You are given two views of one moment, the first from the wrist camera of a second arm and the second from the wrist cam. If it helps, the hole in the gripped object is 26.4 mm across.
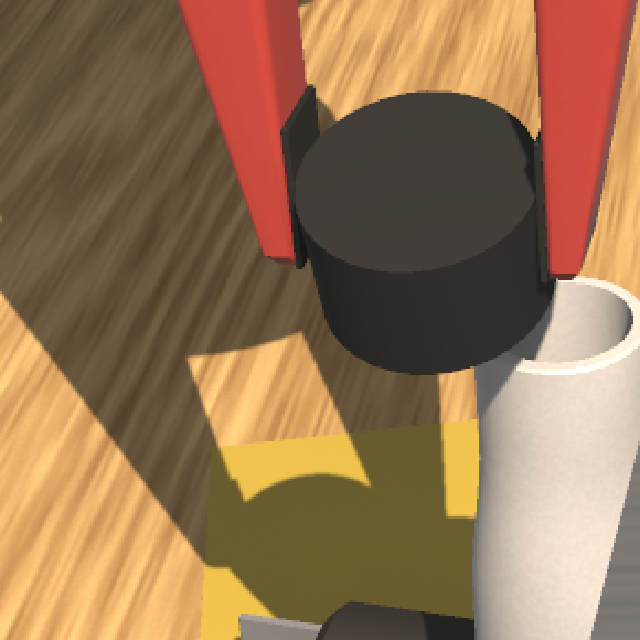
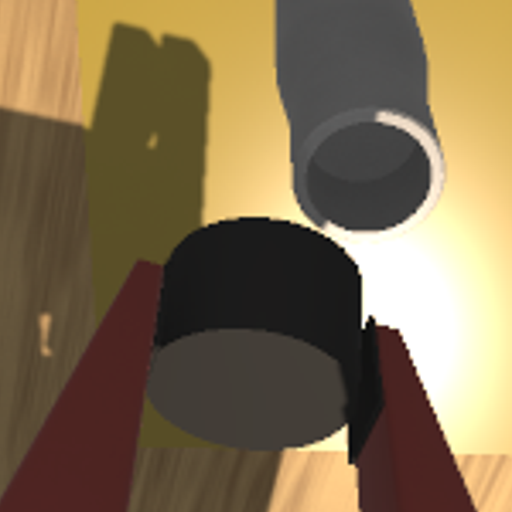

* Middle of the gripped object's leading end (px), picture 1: [439, 283]
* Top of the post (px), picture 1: [561, 321]
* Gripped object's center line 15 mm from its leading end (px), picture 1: [424, 209]
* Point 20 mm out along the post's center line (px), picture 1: [555, 200]
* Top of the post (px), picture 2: [368, 178]
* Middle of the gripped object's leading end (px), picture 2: [264, 283]
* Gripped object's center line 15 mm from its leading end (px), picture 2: [254, 360]
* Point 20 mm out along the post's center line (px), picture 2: [378, 242]
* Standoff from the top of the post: 15.2 mm
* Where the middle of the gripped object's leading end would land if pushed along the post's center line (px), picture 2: [264, 233]
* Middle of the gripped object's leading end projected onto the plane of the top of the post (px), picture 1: [446, 377]
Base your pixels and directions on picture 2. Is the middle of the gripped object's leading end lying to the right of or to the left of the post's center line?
Left
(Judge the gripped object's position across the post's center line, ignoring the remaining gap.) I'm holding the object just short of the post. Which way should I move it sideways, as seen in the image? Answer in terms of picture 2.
Right.
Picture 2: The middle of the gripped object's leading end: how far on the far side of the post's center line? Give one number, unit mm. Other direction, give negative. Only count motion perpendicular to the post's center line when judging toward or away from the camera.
8.9
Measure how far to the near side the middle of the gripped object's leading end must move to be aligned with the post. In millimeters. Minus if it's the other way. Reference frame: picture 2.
8.9
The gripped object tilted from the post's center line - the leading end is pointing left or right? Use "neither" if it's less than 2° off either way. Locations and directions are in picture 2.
Right
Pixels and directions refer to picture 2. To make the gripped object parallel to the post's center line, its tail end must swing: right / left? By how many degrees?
7° right
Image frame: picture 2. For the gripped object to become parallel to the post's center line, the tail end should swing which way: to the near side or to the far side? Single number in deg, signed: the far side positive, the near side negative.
-17
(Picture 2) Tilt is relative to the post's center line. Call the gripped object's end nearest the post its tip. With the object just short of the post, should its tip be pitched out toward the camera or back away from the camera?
Back away from the camera
